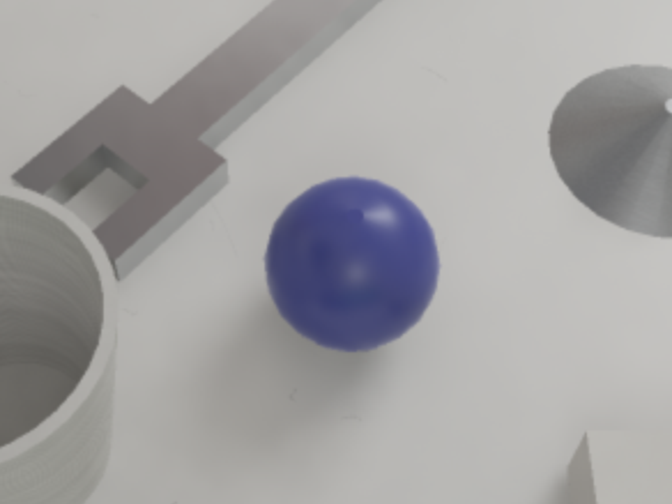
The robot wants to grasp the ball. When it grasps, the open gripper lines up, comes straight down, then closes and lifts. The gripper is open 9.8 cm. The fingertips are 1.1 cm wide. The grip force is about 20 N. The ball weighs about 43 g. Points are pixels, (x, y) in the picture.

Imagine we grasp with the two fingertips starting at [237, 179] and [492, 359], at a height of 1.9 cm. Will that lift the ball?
Yes.
